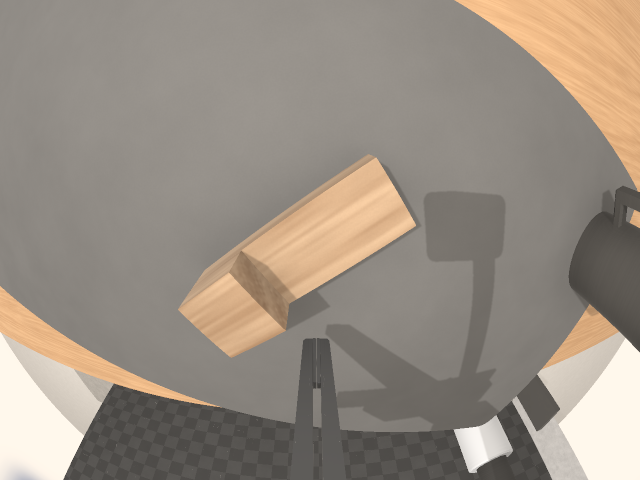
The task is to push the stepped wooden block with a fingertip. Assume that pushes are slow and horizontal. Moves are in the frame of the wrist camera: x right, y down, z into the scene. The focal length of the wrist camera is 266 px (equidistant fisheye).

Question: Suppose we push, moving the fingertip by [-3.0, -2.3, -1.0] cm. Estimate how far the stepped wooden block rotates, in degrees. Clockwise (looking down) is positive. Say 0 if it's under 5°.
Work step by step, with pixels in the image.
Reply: The push goes from [316, 341] to [253, 303].
In the image, it goes mostly left.
The center of mass is at [279, 266]. Projected to the push's height, it's at [277, 273].
The push's line passes below the center of mass.
Pushing left, below the center of mass, turns it clockwise.
Answer: 16

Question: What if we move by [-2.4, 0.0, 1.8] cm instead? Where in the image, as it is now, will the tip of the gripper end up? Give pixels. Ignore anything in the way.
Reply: [275, 329]
